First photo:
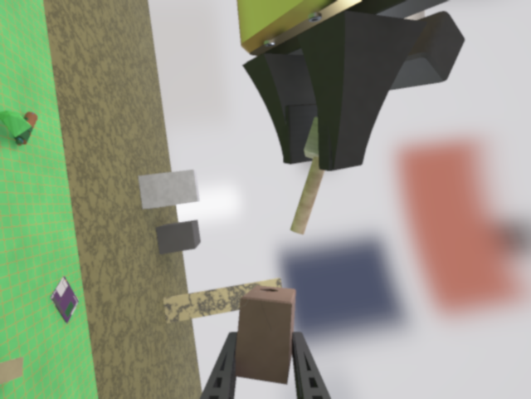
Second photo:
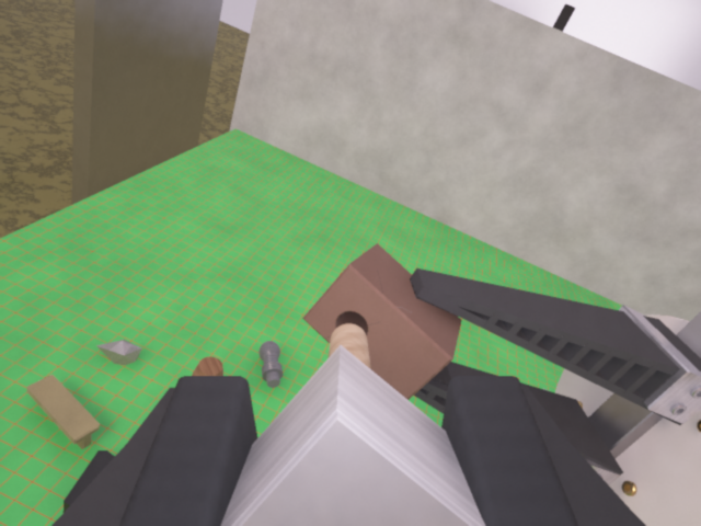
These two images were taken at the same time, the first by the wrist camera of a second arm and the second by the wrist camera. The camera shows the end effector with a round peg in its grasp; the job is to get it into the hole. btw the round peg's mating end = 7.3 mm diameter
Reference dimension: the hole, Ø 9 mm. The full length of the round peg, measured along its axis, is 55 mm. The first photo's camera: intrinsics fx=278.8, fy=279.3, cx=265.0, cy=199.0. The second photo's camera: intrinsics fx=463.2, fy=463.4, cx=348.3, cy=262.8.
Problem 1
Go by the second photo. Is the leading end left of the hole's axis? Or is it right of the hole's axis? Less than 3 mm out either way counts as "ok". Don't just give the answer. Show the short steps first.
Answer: Leading end at x=348, y=341, hole at x=351, y=327
Gap along the axis ≈ 29.0 mm
Pushed straight in, it lands at x=382, y=299
Its miss has a component of 31.3 px right
Scale that way ≈ 3.73 px/mm
Offset = 31.3 / 3.73 = 8.4 mm
So: Right
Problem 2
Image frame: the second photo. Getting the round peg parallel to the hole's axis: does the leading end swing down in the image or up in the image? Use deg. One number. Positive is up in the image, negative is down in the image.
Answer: 5
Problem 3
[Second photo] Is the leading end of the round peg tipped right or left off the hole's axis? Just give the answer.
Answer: Left
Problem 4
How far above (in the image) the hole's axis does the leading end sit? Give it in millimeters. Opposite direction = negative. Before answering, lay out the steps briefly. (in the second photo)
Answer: Leading end at x=348, y=341, hole at x=351, y=327
Gap along the axis ≈ 29.0 mm
Pushed straight in, it lands at x=382, y=299
Its miss has a component of 31.9 px up in the image
Scale that way ≈ 3.64 px/mm
Offset = 31.9 / 3.64 = 8.8 mm
So: 8.8
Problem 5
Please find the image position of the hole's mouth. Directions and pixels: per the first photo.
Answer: x=268, y=289
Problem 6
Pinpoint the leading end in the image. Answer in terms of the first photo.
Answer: x=296, y=232
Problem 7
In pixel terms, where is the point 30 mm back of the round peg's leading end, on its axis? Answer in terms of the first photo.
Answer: x=315, y=174
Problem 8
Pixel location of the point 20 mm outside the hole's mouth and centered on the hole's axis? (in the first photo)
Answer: x=271, y=248
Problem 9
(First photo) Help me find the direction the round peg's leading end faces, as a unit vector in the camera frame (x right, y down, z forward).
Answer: [-0.30, 0.95, 0.06]
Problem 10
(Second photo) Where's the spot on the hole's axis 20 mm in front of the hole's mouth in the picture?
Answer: x=325, y=358
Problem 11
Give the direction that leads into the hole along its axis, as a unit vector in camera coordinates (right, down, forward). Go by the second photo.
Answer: [0.30, -0.22, 0.93]
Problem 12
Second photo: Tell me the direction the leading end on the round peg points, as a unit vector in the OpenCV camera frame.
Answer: [0.00, -0.14, 0.99]
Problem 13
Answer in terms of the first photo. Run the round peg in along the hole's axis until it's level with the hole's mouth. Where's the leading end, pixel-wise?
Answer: x=293, y=292
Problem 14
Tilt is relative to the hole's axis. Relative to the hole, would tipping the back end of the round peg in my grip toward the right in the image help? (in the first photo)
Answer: No
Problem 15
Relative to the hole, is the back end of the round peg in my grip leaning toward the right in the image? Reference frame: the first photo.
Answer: Yes
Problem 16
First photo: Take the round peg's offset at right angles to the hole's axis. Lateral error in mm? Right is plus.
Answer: 12.0 mm
